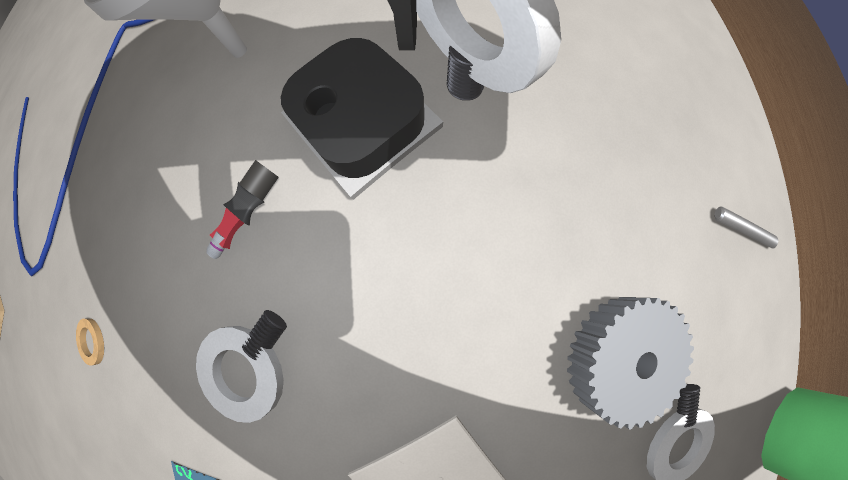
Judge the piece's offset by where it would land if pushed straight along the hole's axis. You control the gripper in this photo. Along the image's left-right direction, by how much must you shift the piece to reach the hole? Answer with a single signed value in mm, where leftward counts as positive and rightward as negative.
+42 mm
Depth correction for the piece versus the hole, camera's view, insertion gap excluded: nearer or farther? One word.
farther
